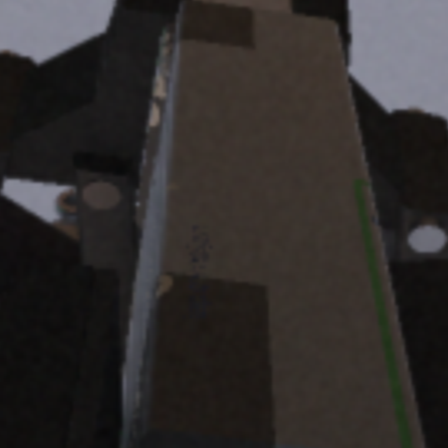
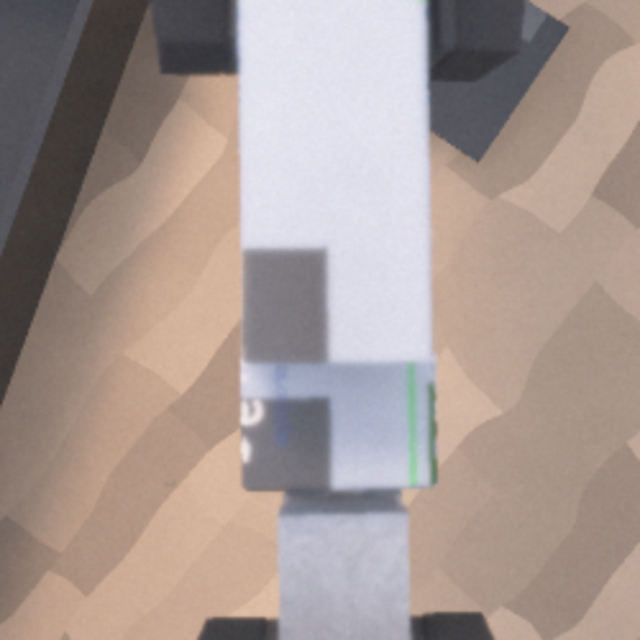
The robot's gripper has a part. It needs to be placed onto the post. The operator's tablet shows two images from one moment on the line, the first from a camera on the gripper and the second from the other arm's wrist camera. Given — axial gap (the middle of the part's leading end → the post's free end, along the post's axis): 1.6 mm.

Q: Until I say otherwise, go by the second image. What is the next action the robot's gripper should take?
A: It's lined up and straight, so slide it straight on.

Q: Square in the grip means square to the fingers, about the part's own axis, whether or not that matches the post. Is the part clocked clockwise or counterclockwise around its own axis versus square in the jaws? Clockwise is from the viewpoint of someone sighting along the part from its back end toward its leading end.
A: clockwise
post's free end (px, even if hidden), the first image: [234, 96]
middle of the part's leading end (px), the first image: [232, 105]
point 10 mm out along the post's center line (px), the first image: [235, 145]
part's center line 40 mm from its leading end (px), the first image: [235, 371]
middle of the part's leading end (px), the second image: [340, 471]
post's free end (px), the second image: [342, 489]
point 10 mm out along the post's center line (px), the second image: [340, 378]
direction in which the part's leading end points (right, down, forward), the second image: [0.02, 1.00, -0.03]
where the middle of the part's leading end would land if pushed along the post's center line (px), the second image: [340, 489]
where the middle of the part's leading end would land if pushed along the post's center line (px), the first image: [232, 98]

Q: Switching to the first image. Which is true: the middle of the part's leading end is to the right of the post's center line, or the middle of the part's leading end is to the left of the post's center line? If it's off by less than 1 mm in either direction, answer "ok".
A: ok
